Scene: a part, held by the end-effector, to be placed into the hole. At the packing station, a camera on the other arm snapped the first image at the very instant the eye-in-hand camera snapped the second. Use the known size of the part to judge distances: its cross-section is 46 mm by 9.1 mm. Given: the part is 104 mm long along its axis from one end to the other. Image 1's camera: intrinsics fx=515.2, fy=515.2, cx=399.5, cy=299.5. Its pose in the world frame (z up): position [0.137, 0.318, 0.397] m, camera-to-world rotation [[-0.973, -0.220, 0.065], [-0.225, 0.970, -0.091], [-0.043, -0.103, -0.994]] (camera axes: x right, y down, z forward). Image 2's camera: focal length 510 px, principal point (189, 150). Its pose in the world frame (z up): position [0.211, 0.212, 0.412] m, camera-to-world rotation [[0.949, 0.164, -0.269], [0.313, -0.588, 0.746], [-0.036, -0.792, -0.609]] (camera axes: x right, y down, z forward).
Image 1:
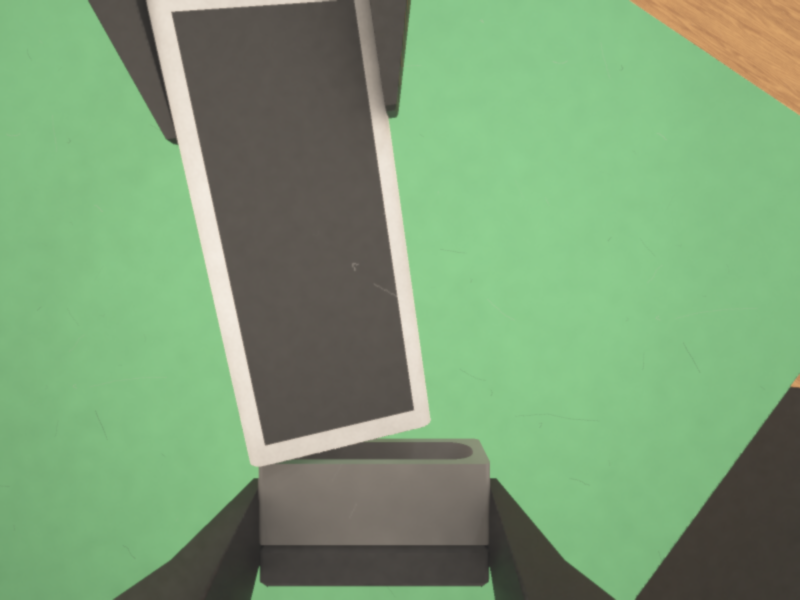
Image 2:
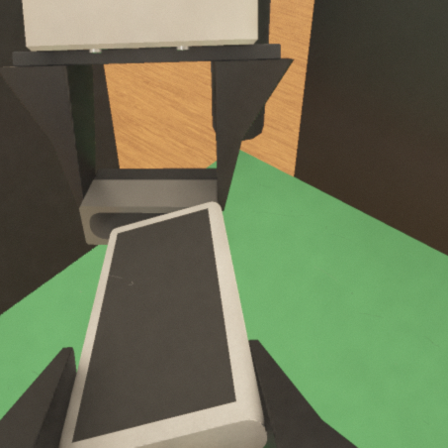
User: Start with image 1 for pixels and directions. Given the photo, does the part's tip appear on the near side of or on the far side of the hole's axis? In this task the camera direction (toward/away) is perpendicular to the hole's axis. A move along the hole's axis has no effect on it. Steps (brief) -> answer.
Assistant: Image 1: leading end at (342, 438), hole at (375, 450)
Image 2: leading end at (166, 224), hole at (149, 226)
Let g be the gap along the axis, d the offset away from image 1's camera, and s the offset to the right in image 1
s ≈ -8.5 mm
In image 1 it looks 3.1 mm out along the axis: 0.95 g + 0.31 d + 0.01 s = 3.1
In image 2 it looks -2.4 mm out along the axis: 0.64 g + 0.71 d + 0.3 s = -2.4
Solving: g = 4.7 mm, d = -4.0 mm
=> near side

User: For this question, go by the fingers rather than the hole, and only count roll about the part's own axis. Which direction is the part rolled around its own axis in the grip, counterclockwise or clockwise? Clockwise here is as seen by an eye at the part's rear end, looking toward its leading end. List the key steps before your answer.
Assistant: Across its leading end, its midline runs from (250, 460) to (428, 417)
Square in the fingers, that would run from (254, 448) to (432, 427)
So it's rolled about 15° counterclockwise
=> counterclockwise

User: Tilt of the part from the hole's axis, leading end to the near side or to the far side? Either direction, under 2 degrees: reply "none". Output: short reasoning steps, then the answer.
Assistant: If it were straight, the part would be seen about 73° from end-on
It's seen about 64° from end-on
Its rear end leans 73 - 64 = 9° to the near side, so its leading end points to the far side
=> far side

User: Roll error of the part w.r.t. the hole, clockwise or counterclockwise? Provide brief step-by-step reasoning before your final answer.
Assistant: Across its leading end, its midline runs from (250, 460) to (428, 417)
Matched to the hole, that would run from (253, 450) to (432, 425)
So it's rolled about 13° counterclockwise
=> counterclockwise

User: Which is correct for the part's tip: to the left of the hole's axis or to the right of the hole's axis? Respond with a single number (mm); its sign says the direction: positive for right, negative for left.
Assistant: -8.5
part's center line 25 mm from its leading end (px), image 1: (325, 344)
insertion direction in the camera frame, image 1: [0.00, 1.00, 0.04]
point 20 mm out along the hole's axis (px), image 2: (140, 259)
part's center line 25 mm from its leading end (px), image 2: (165, 257)
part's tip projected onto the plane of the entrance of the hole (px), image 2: (167, 217)
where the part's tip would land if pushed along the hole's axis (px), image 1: (342, 456)

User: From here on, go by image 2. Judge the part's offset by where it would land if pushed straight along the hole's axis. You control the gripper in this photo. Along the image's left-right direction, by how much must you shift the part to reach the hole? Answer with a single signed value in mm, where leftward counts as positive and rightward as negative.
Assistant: +6.5 mm

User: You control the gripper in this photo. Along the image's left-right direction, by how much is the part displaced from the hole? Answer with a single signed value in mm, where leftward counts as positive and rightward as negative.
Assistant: -6.5 mm
